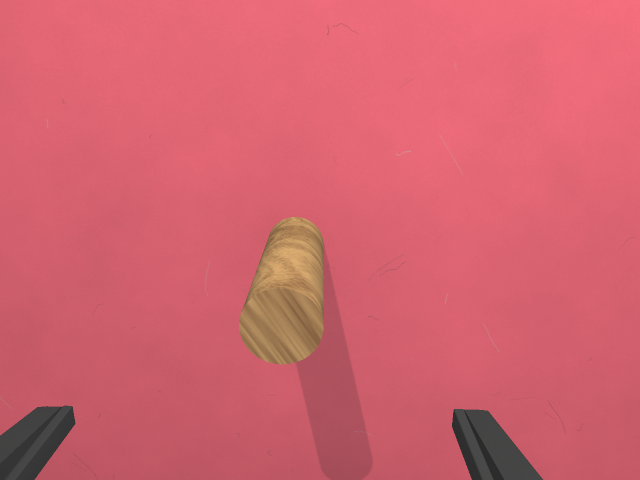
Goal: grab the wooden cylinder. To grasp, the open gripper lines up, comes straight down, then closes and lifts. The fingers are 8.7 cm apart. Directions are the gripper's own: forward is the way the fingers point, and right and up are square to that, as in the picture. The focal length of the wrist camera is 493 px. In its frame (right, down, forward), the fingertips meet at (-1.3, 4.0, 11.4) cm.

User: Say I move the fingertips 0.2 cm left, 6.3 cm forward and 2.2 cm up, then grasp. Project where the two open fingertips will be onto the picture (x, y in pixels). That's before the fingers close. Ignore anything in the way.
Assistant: (148, 240) and (405, 242)

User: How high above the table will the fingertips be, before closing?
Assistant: 5.6 cm

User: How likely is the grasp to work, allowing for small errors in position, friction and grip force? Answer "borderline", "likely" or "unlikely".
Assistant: unlikely

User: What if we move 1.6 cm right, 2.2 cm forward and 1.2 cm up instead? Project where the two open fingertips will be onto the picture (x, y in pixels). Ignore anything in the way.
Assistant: (169, 324) and (497, 327)

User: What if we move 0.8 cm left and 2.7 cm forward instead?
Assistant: (92, 352) and (400, 355)

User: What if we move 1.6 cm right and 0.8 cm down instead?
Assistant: (146, 443) and (516, 447)

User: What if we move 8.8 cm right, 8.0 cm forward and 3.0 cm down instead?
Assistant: (397, 352) and (613, 354)

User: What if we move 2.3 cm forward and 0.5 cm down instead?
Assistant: (117, 376) and (429, 378)
